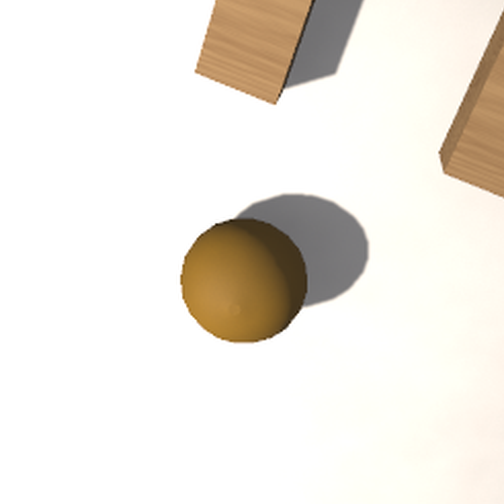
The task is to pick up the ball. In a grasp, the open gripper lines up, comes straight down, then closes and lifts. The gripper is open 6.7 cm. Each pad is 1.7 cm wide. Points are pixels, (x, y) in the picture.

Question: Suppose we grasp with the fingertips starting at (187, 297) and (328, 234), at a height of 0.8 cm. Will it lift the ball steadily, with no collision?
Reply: Yes
